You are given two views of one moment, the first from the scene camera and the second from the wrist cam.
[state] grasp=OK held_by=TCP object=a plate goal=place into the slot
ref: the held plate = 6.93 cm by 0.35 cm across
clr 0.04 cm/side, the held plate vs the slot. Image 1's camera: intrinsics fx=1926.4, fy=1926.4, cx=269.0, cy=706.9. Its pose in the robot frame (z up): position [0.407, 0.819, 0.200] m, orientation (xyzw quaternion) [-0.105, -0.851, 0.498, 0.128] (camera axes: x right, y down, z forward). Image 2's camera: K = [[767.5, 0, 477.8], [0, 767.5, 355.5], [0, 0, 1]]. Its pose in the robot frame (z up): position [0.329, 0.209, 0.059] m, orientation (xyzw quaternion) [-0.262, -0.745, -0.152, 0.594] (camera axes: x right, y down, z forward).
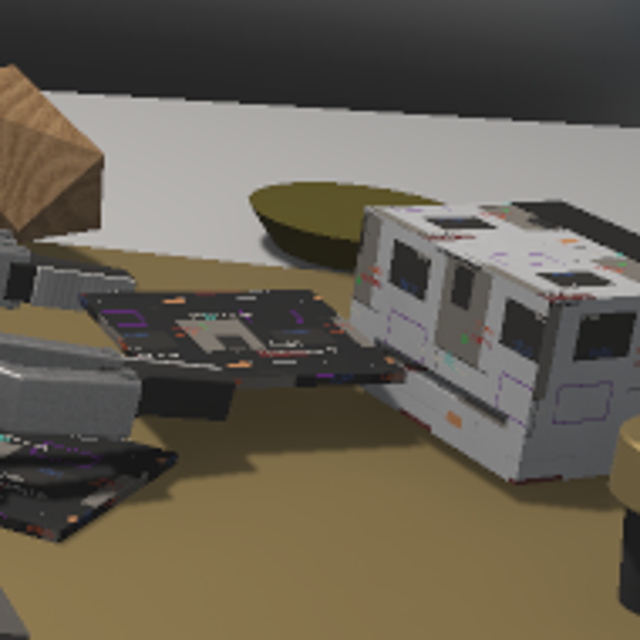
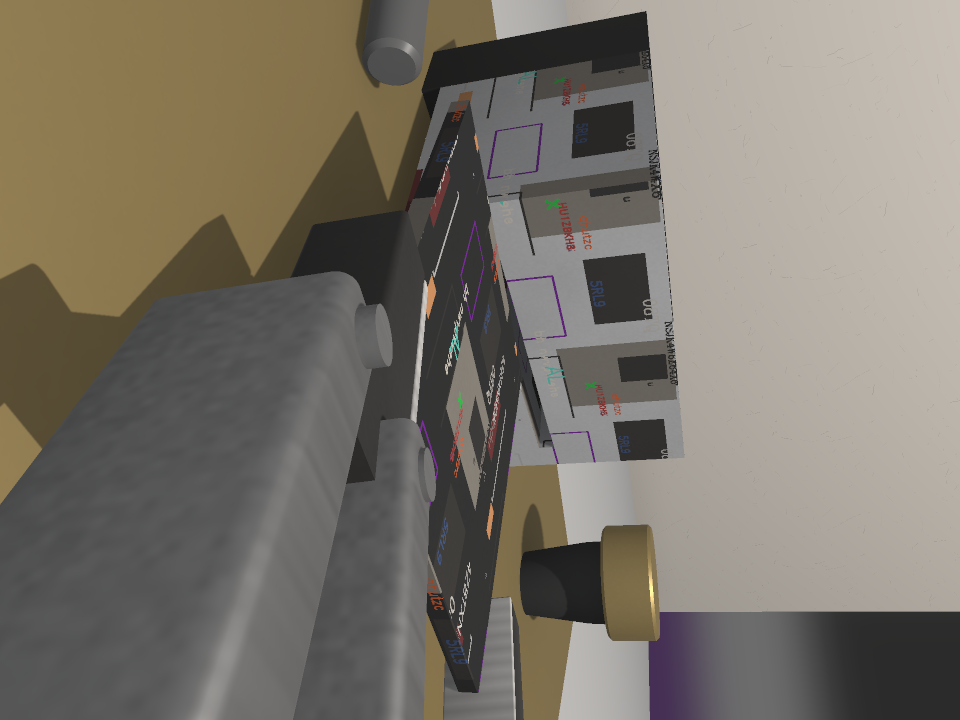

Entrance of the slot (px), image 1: (437, 381)
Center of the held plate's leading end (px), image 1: (356, 334)
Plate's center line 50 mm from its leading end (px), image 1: (208, 337)
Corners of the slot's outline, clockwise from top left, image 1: (375, 336), (508, 415), (505, 429), (373, 349)
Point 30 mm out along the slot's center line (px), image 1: (352, 388)
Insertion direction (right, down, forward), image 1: [0.86, -0.15, 0.49]
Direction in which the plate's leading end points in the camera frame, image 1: [0.91, -0.10, 0.41]
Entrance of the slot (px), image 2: (522, 365)
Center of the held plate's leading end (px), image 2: (491, 255)
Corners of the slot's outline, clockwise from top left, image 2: (481, 262), (500, 259), (553, 447), (538, 447)
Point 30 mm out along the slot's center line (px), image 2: (512, 462)
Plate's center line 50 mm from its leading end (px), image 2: (455, 421)
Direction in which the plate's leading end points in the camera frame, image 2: [0.13, -0.65, 0.75]
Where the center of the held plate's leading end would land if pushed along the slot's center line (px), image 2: (492, 244)
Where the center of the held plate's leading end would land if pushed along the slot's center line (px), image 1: (366, 333)
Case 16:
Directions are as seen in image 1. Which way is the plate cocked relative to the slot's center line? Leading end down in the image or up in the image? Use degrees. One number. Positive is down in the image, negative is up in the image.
2
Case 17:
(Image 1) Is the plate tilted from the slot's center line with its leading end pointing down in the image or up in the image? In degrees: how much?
Down, 2°
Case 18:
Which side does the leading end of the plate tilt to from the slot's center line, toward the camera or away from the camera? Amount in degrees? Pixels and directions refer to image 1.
Toward, 6°
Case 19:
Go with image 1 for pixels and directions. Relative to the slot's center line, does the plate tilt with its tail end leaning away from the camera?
Yes
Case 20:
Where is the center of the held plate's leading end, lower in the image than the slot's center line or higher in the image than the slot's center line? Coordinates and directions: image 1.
Higher
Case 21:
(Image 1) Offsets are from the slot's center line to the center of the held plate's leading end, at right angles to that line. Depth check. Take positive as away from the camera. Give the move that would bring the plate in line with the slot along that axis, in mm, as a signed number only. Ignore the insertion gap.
-36
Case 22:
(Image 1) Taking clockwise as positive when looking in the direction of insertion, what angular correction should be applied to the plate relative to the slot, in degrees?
-3°
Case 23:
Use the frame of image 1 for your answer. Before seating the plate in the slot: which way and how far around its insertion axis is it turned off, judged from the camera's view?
clockwise 3°
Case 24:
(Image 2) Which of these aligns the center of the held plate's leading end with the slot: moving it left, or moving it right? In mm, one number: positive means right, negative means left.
10
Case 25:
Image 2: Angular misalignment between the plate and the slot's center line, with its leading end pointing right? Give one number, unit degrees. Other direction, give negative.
2
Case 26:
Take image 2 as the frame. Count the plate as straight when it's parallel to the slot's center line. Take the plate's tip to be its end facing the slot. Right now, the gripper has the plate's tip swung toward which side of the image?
Right
